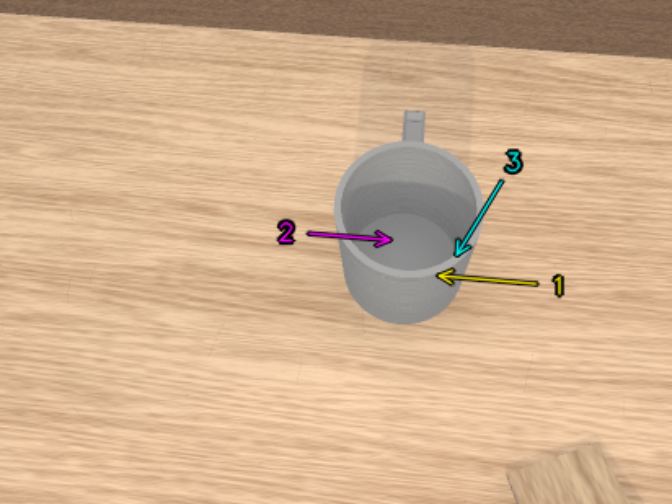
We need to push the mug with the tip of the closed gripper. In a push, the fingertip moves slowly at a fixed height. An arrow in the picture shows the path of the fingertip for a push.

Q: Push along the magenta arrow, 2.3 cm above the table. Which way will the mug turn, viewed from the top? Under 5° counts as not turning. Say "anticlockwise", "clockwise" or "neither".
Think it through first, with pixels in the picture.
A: The push goes from (308, 233) to (389, 240).
In the picture, it goes mostly right.
The center of mass is at (405, 232). Projected to the push's height, it's at (404, 242).
The push's line passes through the center of mass.
Pushing right, through the center of mass, slides it with almost no turn.
Answer: neither
